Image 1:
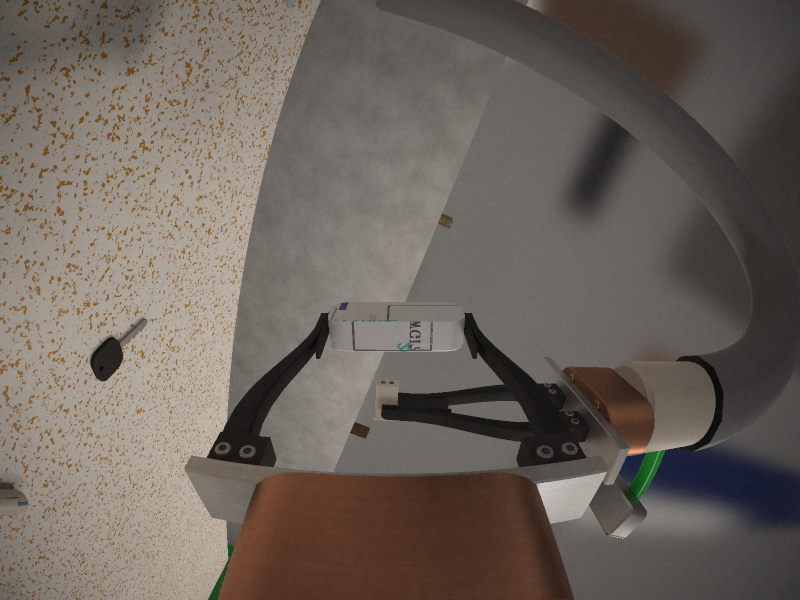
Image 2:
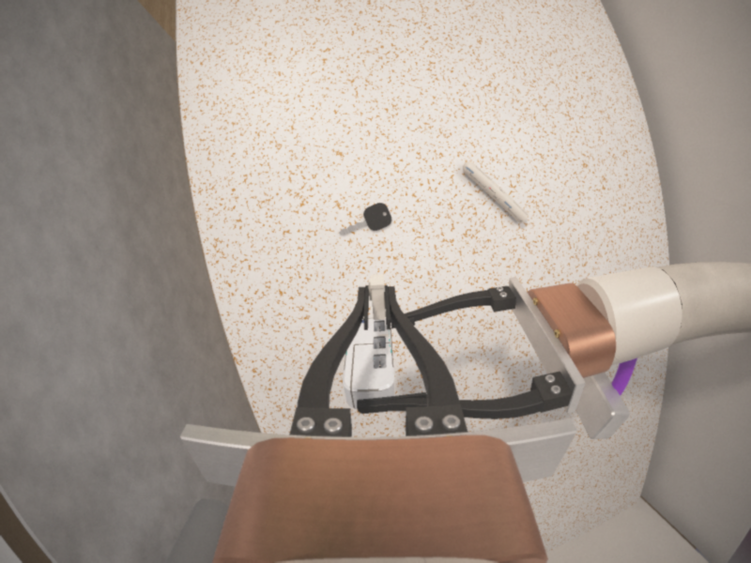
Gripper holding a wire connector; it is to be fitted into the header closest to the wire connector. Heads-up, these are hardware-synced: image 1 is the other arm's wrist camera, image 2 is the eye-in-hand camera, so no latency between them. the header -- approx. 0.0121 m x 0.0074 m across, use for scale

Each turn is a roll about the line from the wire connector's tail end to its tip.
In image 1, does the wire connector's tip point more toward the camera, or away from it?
toward
